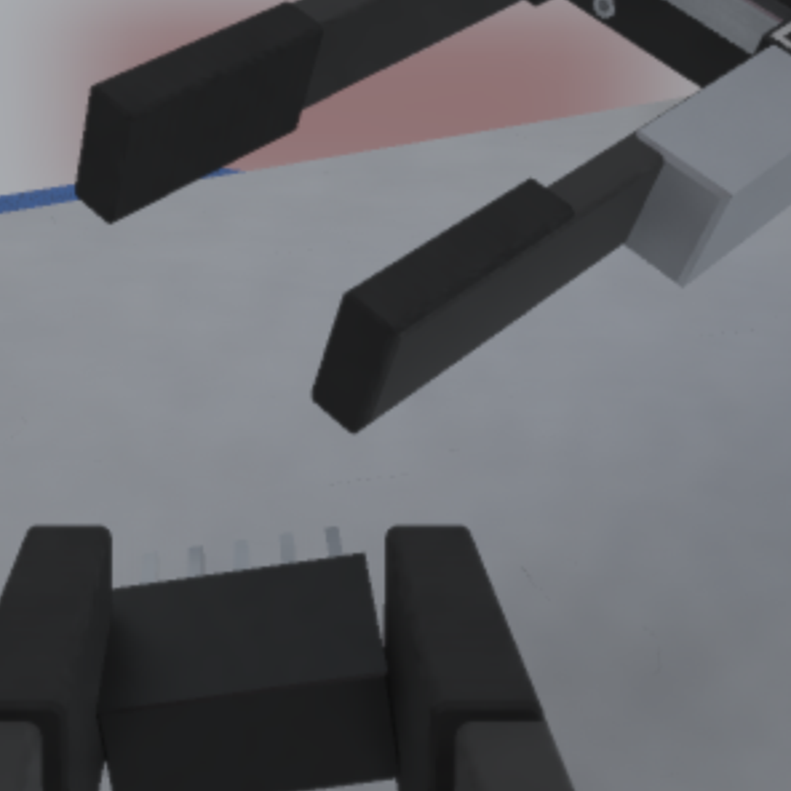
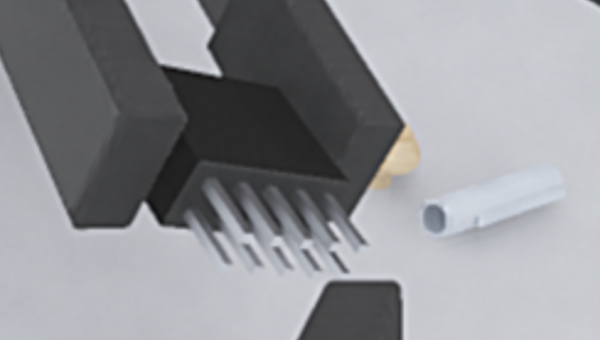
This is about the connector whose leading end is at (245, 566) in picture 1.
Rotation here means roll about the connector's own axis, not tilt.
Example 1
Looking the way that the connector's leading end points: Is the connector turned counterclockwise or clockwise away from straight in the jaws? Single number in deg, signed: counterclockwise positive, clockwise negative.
9
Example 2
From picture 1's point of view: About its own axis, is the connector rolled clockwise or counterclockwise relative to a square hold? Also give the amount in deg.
9° counterclockwise
